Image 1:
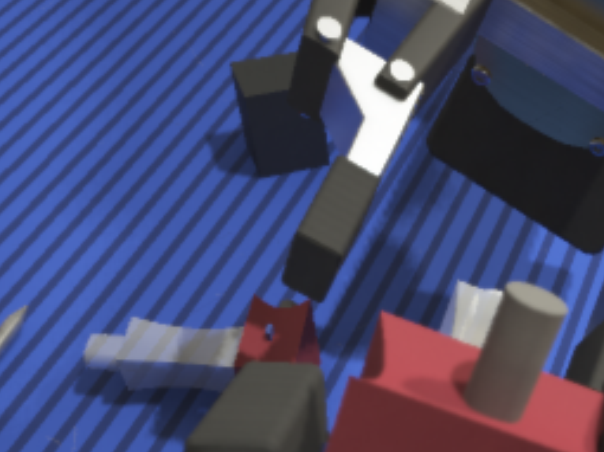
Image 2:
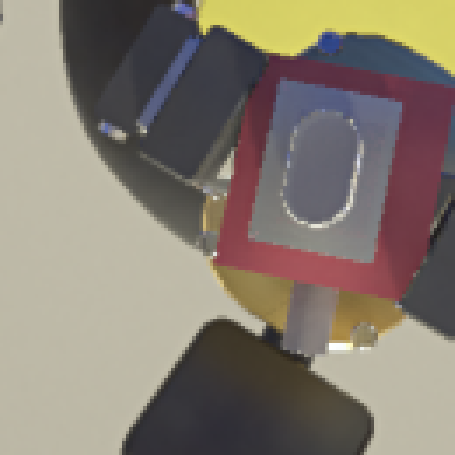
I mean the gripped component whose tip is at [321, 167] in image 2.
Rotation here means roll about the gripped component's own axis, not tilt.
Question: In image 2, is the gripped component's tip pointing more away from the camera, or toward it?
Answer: toward
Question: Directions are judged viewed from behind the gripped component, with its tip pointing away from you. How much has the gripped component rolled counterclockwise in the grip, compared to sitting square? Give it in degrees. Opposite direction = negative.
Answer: -19.5
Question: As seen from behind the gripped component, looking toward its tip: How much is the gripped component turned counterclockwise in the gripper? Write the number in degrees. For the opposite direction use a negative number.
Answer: -19.5
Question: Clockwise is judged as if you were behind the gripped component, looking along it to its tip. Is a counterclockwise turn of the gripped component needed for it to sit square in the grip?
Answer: yes
